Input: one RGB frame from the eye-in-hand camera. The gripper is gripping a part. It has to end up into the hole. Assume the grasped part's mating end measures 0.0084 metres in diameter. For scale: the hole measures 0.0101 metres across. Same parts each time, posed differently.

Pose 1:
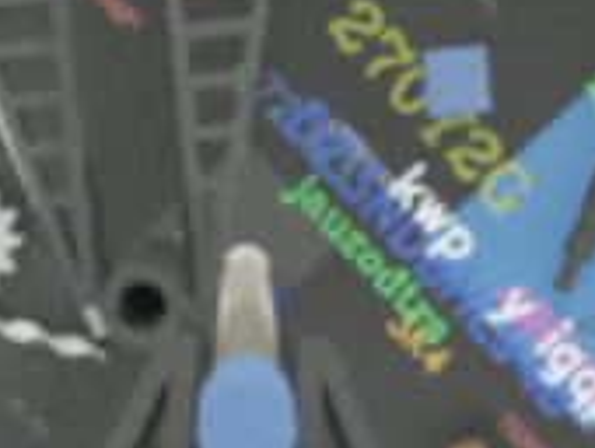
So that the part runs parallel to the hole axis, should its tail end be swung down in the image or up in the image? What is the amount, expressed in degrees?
0.7° up
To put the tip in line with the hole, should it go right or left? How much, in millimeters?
20.2 mm left
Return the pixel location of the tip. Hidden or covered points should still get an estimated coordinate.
[245, 266]
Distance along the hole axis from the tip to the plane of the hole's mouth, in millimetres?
Hard to tell when looking along the axis: about 0 to 16 mm. A look from the side would help.

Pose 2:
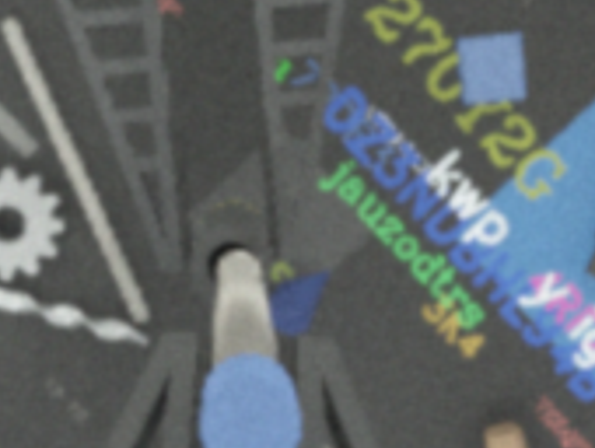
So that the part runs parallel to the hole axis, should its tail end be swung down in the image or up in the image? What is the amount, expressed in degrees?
0.1° up
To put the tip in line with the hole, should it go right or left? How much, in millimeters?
1.6 mm left
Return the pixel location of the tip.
[239, 273]
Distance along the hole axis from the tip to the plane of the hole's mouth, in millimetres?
Hard to tell when looking along the axis: about 0 to 22 mm. A look from the side would help.

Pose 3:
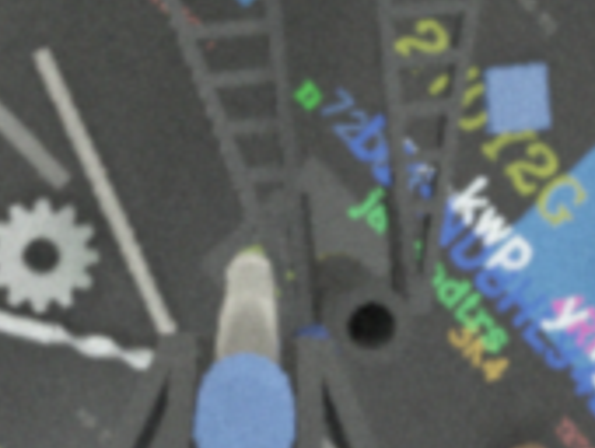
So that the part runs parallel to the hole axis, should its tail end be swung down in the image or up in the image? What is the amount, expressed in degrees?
0.2° down
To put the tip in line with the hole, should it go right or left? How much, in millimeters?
25.3 mm right
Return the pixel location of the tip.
[249, 274]
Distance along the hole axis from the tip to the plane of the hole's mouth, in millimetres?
Hard to tell from this far: about 0 to 24 mm. A closer look would settle it.

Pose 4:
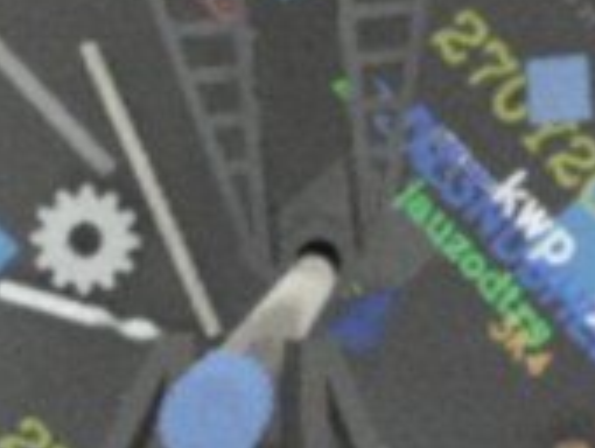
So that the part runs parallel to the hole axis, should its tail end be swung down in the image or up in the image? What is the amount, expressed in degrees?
1.3° up
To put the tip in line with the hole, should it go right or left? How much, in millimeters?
1.5 mm right
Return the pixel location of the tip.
[312, 277]
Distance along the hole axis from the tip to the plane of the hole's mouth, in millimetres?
Hard to tell when looking along the axis: about 11 to 36 mm. A look from the side would help.

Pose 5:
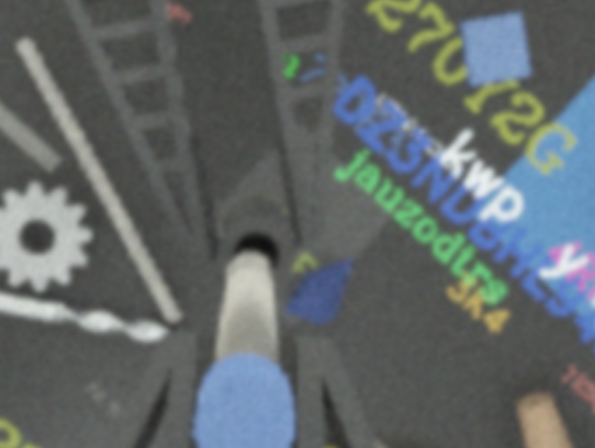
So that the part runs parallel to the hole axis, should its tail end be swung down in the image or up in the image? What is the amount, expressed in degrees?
0.0°
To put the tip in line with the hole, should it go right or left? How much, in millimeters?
1.3 mm right
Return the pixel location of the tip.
[249, 273]
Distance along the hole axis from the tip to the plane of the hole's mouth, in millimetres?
Hard to tell when looking along the axis: about 11 to 36 mm. A look from the side would help.
